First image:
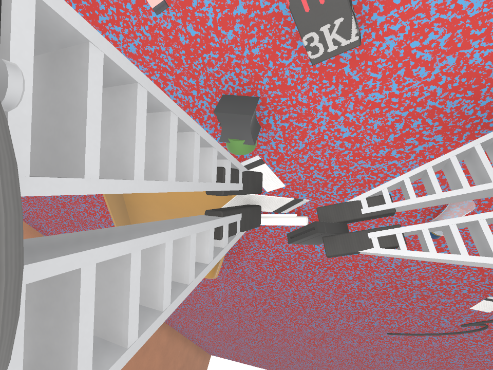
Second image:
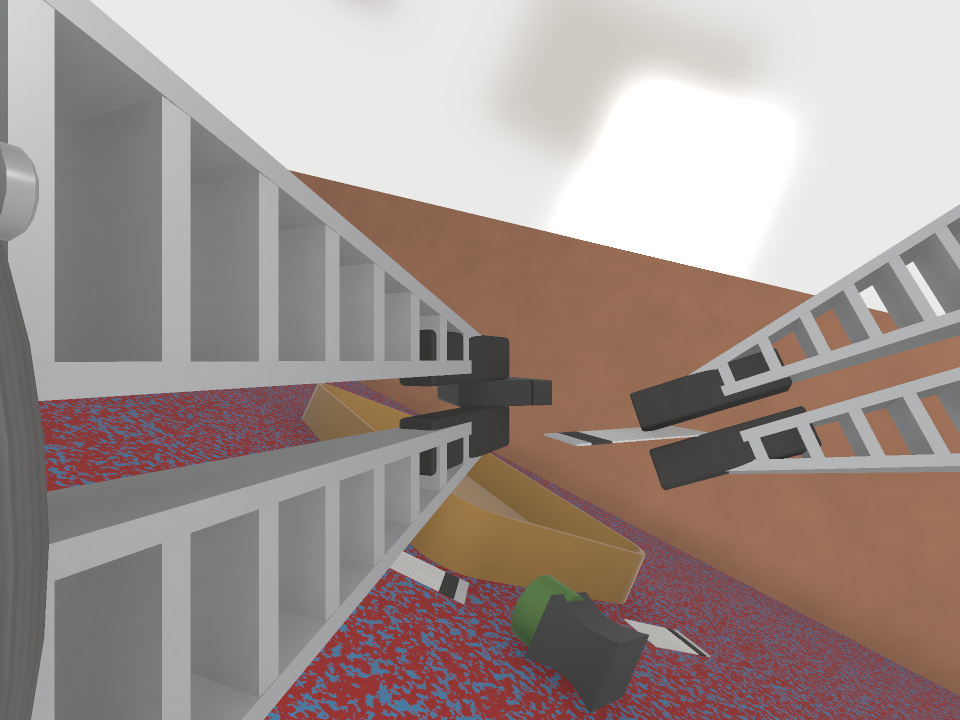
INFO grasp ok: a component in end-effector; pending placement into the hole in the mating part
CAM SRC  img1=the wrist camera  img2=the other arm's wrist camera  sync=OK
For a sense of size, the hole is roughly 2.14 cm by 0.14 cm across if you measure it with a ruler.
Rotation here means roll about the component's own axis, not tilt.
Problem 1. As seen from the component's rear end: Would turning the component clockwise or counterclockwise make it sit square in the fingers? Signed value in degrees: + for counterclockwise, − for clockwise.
-25
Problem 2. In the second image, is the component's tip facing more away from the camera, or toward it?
toward
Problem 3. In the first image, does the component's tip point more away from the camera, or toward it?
away
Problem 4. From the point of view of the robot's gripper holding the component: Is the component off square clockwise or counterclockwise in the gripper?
counterclockwise
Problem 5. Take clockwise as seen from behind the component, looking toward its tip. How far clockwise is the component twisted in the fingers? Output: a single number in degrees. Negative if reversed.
-25
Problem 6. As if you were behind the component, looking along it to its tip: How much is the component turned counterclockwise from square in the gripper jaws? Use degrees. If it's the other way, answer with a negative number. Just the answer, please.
+25
